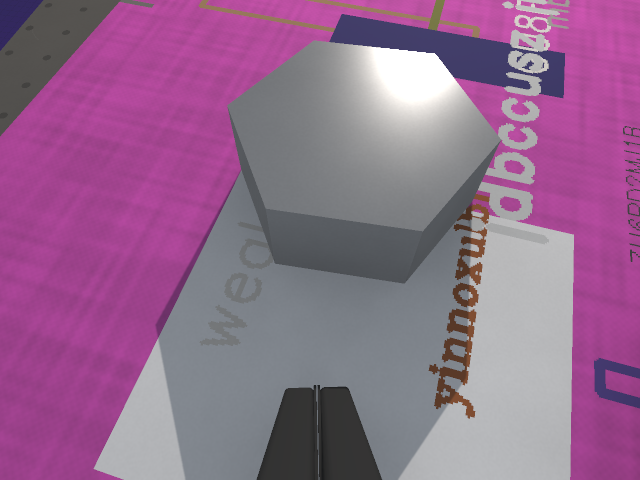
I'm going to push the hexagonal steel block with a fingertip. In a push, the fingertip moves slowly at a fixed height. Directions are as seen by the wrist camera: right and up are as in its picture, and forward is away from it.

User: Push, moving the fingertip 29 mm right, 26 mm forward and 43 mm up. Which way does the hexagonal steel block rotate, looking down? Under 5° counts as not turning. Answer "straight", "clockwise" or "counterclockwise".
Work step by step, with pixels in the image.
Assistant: The push goes from (317, 402) to (415, 228).
In the image, it goes mostly up.
The center of mass is at (357, 156). Projected to the push's height, it's at (355, 172).
The push's line passes right of the center of mass.
Pushing up, right of the center of mass, turns it counterclockwise.
Answer: counterclockwise
